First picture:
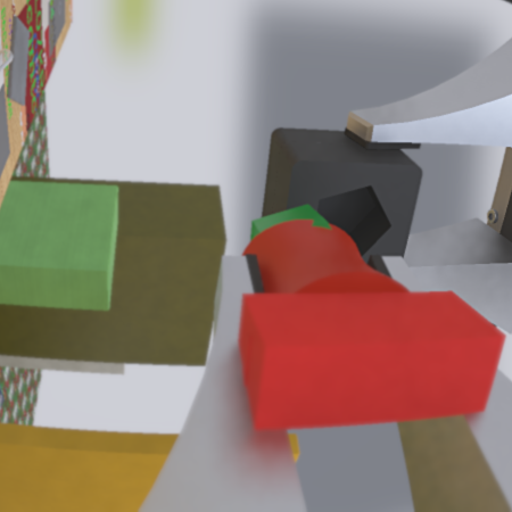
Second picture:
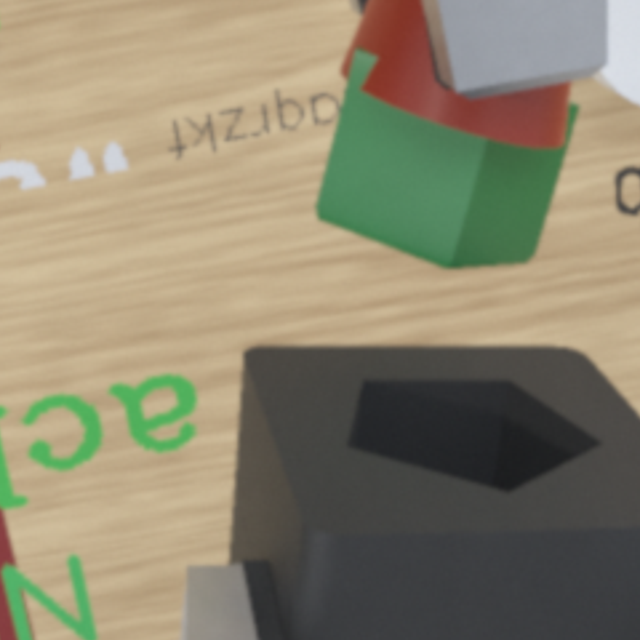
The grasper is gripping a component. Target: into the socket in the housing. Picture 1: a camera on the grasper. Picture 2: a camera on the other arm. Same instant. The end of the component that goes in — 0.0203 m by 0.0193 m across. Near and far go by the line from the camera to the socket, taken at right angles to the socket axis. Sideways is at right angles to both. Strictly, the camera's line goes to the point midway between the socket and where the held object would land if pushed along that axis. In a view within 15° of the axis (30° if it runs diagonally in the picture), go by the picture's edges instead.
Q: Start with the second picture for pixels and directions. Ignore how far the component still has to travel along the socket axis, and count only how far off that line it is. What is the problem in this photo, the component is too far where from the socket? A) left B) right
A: A

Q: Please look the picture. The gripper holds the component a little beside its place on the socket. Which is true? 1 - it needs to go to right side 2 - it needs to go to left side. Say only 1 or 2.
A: 1

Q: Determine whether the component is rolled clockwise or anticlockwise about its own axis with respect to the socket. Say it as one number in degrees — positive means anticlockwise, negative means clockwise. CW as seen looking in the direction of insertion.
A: 0

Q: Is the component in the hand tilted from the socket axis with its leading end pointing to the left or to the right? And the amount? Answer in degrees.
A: Left, 10°

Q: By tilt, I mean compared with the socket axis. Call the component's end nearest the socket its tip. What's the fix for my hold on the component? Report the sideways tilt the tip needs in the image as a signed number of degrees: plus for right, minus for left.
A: 10°

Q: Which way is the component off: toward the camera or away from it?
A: Away from the camera, 16.7 mm.

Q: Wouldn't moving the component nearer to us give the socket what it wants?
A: Yes
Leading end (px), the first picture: (287, 247)
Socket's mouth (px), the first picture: (350, 225)
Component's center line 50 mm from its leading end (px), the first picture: (369, 359)
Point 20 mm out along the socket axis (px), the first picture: (378, 268)
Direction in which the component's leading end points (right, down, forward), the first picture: [-0.02, -0.22, 0.98]
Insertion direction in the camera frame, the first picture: [-0.01, -0.39, 0.92]
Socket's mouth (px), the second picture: (466, 425)
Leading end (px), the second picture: (415, 230)
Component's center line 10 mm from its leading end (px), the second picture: (445, 120)
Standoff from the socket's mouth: 0.0102 m
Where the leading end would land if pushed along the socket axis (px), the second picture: (404, 339)
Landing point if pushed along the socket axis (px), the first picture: (278, 226)

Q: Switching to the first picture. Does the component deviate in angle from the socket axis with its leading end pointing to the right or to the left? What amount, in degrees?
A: Left, 6°

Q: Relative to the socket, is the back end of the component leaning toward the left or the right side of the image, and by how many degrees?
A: Toward the right side, 6 degrees
